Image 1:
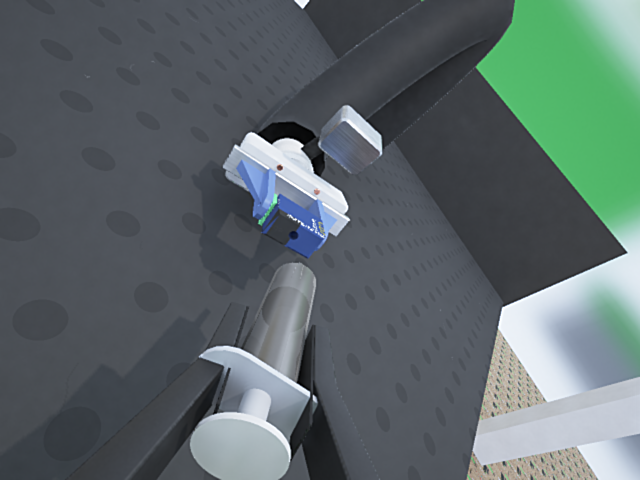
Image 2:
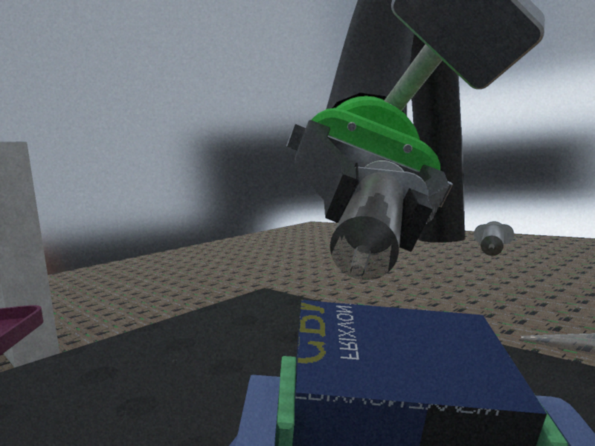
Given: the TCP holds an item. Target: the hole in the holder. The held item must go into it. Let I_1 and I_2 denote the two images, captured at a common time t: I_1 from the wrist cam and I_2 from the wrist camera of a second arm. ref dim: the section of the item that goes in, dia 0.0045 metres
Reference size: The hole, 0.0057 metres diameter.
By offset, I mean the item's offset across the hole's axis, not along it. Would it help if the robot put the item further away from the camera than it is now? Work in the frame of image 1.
No

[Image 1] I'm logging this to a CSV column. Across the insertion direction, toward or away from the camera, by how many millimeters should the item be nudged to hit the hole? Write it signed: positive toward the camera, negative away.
1.7

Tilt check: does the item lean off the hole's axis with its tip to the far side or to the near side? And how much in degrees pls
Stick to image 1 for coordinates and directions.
Far side, 6 degrees

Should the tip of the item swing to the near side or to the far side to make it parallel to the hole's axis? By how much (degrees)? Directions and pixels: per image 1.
Near side, 6 degrees

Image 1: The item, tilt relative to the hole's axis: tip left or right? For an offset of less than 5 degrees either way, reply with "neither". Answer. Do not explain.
Right

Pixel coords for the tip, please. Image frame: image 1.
(299, 265)

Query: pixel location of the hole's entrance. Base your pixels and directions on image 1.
(293, 235)

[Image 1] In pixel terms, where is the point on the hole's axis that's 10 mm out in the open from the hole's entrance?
(293, 244)

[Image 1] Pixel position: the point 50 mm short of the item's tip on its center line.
(278, 331)

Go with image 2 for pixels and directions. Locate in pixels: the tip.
(357, 271)

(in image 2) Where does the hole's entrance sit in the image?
(386, 342)

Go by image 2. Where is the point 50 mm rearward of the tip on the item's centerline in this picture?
(373, 214)

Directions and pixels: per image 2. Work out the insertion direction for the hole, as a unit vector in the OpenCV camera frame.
[-0.04, 0.35, -0.94]

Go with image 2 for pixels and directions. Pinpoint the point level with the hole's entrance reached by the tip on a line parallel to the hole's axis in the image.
(371, 341)

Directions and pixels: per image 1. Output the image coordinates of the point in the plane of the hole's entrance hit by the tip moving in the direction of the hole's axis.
(298, 237)

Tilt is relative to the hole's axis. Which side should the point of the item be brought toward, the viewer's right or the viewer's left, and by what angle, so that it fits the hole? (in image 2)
The viewer's right, 11°
